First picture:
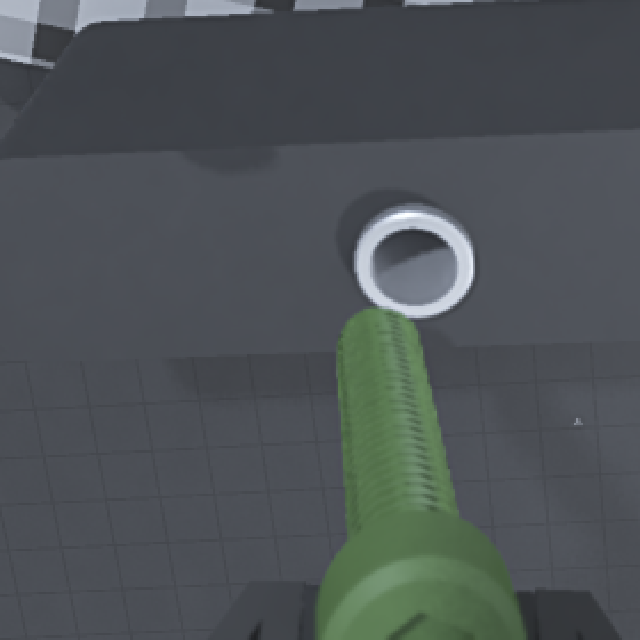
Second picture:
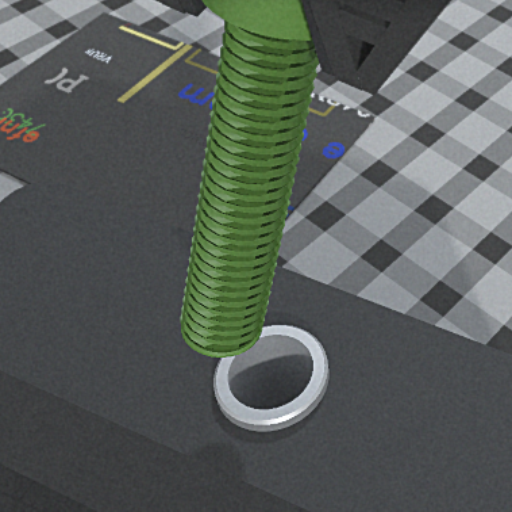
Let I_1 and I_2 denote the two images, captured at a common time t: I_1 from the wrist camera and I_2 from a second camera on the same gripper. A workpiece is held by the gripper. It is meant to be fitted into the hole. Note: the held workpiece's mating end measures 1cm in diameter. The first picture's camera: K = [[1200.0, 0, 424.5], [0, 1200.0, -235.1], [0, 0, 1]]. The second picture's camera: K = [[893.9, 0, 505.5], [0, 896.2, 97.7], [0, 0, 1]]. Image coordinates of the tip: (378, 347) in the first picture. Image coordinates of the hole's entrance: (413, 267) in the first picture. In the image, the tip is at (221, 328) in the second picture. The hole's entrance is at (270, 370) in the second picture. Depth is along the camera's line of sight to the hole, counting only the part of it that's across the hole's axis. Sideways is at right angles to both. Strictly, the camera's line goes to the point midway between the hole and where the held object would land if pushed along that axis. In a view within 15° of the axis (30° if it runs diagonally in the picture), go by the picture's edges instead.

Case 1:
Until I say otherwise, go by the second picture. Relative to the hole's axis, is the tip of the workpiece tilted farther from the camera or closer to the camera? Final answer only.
closer

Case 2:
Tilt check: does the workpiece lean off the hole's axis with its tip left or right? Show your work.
Tip at (221, 328)
30 mm back along its center line: (256, 134)
If it were straight, that would be at (173, 159)
The difference has a component of 86.8 px right
At about 10.03 px/mm, that's 86.8 / 10.03 = 8.7 mm
Its rear end leans asin(8.7 / 30) = 17° that way, so its tip points left
=> left
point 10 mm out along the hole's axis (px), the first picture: (410, 321)
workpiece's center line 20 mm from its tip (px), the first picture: (390, 435)
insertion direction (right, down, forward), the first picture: [0.03, -0.23, 0.97]
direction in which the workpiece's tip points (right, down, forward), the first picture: [-0.10, 0.04, 0.99]
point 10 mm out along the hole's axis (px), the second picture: (260, 327)
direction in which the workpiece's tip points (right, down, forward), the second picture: [-0.28, 0.82, 0.49]
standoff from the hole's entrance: 11.0 mm
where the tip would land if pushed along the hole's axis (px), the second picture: (234, 376)
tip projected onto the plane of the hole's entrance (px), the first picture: (384, 286)

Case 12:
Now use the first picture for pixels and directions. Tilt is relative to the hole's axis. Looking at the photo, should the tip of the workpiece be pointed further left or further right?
It should be pointed further right.

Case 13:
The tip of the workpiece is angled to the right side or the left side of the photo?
It is angled to the left side.

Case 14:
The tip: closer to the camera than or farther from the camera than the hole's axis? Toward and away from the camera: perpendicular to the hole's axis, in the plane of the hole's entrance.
farther

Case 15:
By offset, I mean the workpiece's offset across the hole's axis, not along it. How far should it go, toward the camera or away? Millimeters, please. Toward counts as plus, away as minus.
+3.1 mm
